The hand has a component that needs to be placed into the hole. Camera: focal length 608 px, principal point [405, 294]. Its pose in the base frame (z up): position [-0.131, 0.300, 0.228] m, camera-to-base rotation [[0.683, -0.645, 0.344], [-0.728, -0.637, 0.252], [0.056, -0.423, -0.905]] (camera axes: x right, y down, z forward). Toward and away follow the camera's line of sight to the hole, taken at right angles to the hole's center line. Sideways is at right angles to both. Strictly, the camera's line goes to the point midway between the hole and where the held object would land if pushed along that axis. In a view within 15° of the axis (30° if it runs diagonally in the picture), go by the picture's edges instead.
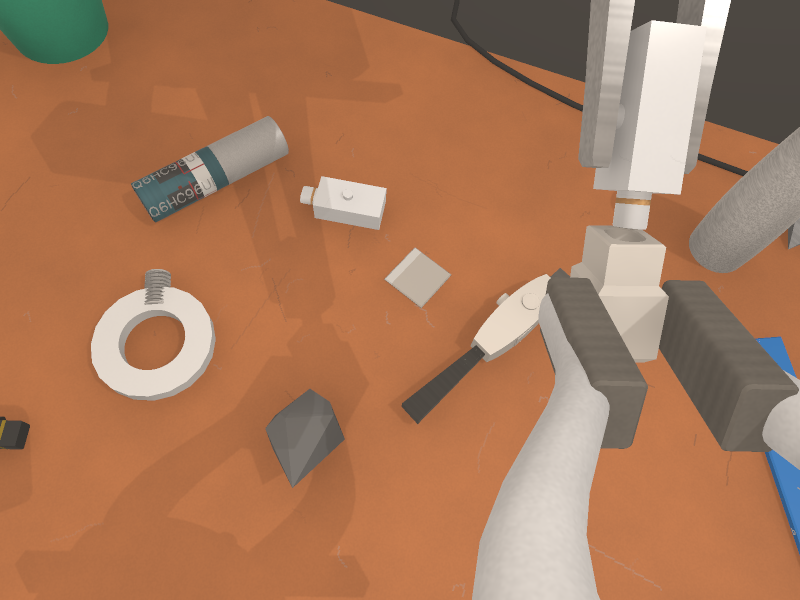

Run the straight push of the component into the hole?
Not yet. Tilt the component's tail end 12.3° nearer to the camera, pivoting on its tip. Turn it 3.6° clockwise, as seen from its tail end. Move the component 1 mm to the left and 2 mm nearer to the camera. Then slide it straight in.

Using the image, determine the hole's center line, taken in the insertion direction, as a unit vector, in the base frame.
[-0.48, -0.48, -0.73]

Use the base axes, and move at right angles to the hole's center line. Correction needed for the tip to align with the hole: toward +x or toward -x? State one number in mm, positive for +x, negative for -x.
-2

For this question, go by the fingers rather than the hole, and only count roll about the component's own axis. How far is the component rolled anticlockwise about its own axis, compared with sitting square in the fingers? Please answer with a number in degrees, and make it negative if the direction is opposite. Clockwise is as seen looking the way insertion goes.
3.6

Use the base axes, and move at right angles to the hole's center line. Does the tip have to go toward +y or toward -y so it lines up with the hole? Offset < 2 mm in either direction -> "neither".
neither

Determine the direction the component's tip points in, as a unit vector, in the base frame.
[-0.63, -0.52, -0.58]

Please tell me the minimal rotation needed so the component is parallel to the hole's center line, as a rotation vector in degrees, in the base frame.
[6, -10, 3]

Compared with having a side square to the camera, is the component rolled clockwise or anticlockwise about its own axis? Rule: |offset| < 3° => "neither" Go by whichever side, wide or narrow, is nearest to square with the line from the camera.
anticlockwise
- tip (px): [629, 227]
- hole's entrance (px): [624, 234]
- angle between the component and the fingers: 0.0°
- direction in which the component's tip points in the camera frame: [-0.08, 0.98, 0.18]

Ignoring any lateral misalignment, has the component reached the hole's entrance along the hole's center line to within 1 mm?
yes
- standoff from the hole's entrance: 1 mm
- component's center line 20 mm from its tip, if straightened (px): [646, 120]
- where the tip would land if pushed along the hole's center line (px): [628, 232]
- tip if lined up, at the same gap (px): [625, 230]
